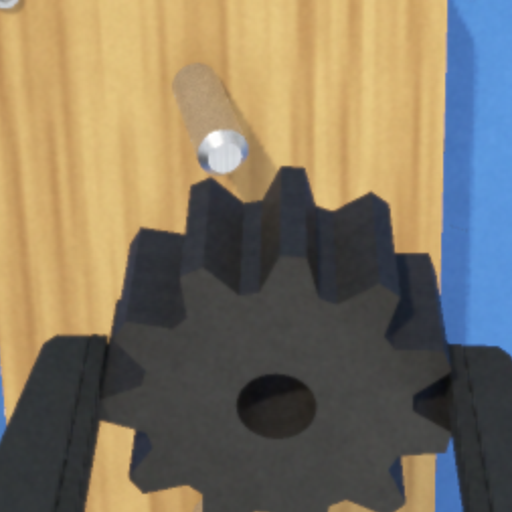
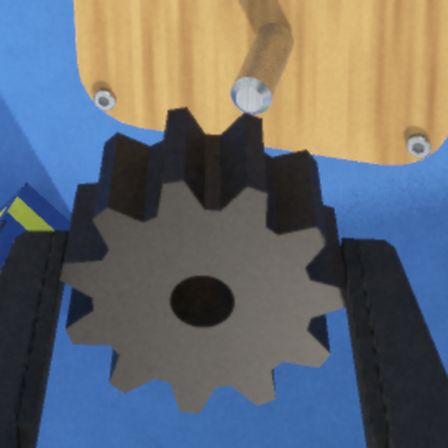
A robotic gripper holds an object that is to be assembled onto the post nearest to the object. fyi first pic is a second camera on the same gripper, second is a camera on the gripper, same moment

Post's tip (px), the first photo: (224, 157)
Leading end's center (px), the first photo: (277, 305)
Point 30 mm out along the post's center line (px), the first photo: (283, 304)
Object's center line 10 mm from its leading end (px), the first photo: (276, 368)
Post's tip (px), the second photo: (249, 99)
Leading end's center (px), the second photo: (203, 218)
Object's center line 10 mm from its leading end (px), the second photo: (202, 270)
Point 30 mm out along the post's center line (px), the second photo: (198, 218)
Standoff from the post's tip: 30.0 mm
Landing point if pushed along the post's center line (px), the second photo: (253, 100)
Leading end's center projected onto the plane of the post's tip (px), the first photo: (219, 158)
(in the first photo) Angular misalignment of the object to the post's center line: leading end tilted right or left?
Right
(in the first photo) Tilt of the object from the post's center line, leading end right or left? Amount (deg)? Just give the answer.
14° right
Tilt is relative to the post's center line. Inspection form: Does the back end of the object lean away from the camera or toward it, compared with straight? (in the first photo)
The back end leans 5° toward the camera.
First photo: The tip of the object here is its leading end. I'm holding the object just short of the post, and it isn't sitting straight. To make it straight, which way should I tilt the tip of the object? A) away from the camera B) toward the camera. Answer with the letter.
B
